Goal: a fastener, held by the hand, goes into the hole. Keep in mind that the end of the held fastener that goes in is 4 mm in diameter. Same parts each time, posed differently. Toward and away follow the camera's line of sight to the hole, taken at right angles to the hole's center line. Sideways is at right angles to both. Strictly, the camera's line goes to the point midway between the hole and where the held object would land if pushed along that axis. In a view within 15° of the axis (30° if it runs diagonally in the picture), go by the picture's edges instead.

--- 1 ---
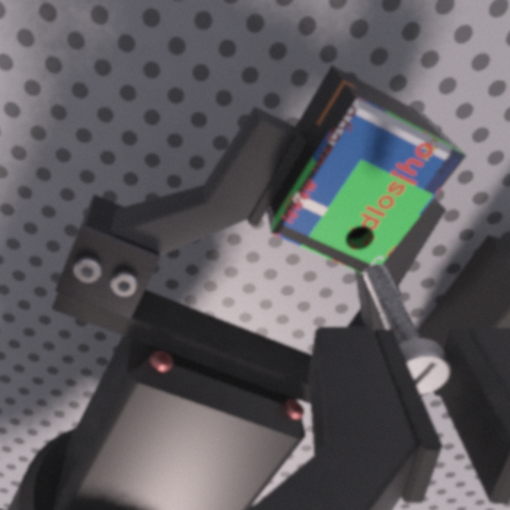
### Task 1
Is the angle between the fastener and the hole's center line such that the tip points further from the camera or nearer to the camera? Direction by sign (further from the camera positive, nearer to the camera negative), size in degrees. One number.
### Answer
0.0

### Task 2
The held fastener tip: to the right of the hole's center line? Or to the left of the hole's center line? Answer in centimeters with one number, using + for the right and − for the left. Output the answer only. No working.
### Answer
0.00

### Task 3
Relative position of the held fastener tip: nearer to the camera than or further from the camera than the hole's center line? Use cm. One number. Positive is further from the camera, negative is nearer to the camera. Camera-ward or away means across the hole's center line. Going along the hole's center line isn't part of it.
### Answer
0.00

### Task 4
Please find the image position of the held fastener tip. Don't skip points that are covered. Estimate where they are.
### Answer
(375, 272)

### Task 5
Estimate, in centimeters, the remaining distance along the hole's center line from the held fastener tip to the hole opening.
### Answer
1.18 cm

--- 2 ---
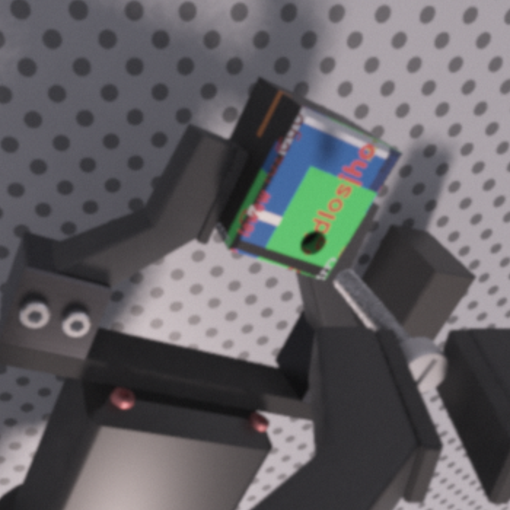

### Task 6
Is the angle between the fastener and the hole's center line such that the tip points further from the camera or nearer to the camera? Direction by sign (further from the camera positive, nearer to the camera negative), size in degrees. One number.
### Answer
2.1

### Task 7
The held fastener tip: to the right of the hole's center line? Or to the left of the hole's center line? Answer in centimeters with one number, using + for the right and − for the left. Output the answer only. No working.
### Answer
0.01

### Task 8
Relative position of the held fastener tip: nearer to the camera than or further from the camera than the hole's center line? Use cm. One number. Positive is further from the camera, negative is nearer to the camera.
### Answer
-0.01

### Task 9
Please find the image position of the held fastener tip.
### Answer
(344, 279)

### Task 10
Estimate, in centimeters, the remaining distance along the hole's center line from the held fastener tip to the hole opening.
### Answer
1.32 cm
